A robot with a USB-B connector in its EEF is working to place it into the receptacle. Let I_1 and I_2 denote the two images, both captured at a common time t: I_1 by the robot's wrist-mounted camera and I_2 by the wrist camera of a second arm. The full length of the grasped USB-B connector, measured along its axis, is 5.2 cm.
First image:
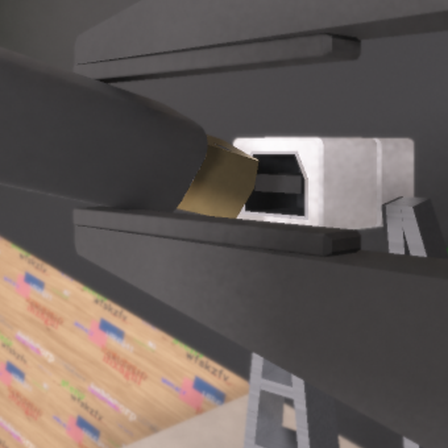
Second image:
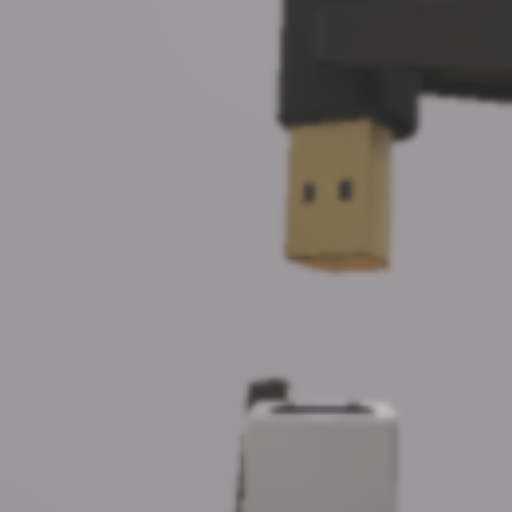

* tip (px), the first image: (226, 177)
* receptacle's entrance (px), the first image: (273, 183)
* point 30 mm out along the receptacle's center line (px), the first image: (105, 192)
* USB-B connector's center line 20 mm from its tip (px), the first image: (107, 144)
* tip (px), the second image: (343, 265)
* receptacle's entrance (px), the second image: (322, 409)
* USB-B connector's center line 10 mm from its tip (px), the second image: (347, 153)
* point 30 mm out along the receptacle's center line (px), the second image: (327, 58)
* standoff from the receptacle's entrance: 12.0 mm
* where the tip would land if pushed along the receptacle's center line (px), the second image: (342, 408)
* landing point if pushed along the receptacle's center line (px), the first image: (286, 175)
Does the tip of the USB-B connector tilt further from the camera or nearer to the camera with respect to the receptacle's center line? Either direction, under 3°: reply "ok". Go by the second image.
nearer
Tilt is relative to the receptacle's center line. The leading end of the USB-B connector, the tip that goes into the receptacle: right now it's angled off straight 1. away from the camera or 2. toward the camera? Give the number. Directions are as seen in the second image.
2
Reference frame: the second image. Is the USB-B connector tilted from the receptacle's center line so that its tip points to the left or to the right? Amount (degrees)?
1° left
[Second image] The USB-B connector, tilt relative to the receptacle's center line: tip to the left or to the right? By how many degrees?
1° left
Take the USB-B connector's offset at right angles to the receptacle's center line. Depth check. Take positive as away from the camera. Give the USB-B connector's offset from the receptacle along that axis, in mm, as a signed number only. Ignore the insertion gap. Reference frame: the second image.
+1.1
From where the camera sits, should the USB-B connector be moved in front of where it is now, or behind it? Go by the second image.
in front
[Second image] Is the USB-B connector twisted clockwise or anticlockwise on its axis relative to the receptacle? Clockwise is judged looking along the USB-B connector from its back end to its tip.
clockwise
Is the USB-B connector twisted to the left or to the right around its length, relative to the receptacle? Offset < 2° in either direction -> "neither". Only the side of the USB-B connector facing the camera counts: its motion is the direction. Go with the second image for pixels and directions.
left
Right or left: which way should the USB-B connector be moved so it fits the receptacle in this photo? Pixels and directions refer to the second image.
left
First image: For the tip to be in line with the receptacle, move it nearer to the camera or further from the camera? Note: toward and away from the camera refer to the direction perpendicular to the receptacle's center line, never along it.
further
